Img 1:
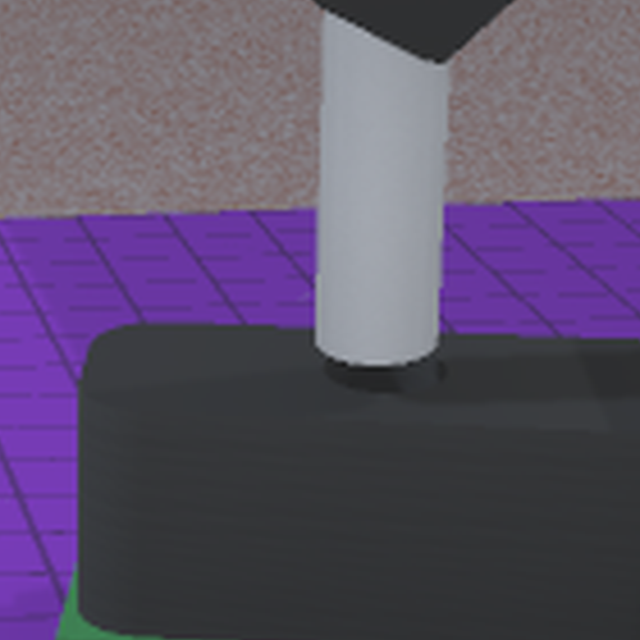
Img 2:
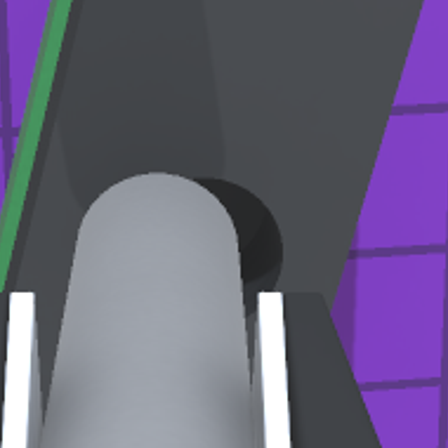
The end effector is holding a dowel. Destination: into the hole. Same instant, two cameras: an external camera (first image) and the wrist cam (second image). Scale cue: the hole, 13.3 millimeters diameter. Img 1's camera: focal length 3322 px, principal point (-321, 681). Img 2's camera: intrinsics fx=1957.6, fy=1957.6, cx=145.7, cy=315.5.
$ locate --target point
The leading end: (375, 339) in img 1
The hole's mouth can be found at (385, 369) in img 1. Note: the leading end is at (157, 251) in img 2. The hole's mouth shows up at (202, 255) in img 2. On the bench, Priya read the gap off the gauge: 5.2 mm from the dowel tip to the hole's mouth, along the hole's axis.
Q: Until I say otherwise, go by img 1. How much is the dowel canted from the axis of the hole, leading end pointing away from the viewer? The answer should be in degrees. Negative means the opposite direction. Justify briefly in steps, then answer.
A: If it were straight, the dowel would be seen about 68° from end-on
It's seen about 65° from end-on
Its tail end leans 68 - 65 = 3° toward the viewer, so its leading end points away from the viewer
So: 3
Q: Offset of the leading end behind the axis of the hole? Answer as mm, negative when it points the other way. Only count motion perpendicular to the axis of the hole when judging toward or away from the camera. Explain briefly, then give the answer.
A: Img 1: leading end at (375, 339), hole at (385, 369)
Img 2: leading end at (157, 251), hole at (202, 255)
Let g be the gap along the axis, d the offset away from img 1's camera, and s the offset to the right in img 1
s ≈ -1.1 mm
In img 1 it looks 3.2 mm out along the axis: 0.93 g + 0.38 d = 3.2
In img 2 it looks -3.5 mm across the axis (right is positive): 0.93 d - 0.38 s = -3.5
Solving: g = 5.2 mm, d = -4.2 mm
So: -4.2
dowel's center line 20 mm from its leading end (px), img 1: (382, 163)
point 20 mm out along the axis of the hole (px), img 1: (394, 194)
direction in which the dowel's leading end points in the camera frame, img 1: [0.07, 0.86, 0.50]
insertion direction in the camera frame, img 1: [0.05, 0.89, 0.46]
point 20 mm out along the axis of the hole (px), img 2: (217, 342)
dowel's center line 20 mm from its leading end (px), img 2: (153, 336)
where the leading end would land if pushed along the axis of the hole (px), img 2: (155, 231)
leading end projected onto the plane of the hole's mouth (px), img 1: (373, 384)
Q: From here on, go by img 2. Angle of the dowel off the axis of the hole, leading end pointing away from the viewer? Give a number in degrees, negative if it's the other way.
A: 2
